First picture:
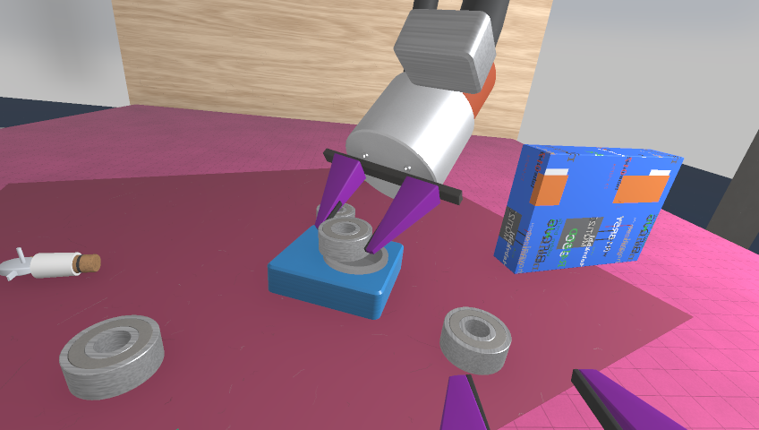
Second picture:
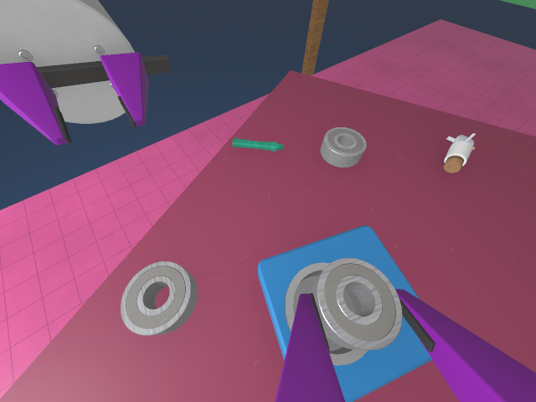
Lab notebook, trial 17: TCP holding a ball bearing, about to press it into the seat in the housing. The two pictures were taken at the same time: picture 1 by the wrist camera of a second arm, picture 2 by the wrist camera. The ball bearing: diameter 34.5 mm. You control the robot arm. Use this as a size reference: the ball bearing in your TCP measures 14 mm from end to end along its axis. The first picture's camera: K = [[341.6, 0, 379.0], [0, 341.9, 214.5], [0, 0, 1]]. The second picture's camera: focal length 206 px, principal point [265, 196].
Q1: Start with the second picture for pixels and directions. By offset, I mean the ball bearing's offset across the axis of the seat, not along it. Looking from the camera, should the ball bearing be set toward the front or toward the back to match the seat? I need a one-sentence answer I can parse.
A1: It should be set toward the front.
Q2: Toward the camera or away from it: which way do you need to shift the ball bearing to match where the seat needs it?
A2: Toward
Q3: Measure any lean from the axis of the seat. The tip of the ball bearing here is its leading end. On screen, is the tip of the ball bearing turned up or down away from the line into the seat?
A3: down
